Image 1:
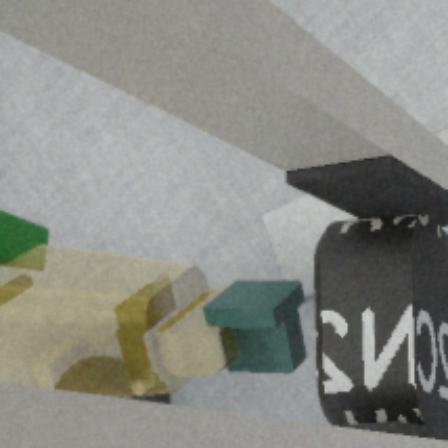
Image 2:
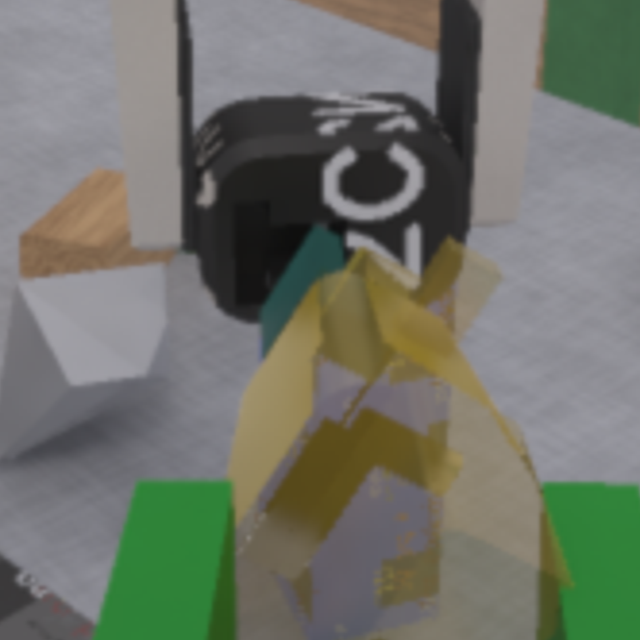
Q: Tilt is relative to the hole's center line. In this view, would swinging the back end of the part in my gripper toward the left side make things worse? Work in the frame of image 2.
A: Yes
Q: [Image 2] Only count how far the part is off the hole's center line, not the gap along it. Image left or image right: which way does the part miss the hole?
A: Image right
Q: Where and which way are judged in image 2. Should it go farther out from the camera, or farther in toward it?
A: Farther in toward the camera, 2 mm.
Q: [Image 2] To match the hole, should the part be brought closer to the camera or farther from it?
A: Closer
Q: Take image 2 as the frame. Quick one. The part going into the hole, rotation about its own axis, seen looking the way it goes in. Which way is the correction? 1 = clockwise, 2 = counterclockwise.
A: 2
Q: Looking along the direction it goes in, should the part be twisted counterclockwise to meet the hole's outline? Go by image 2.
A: Yes.
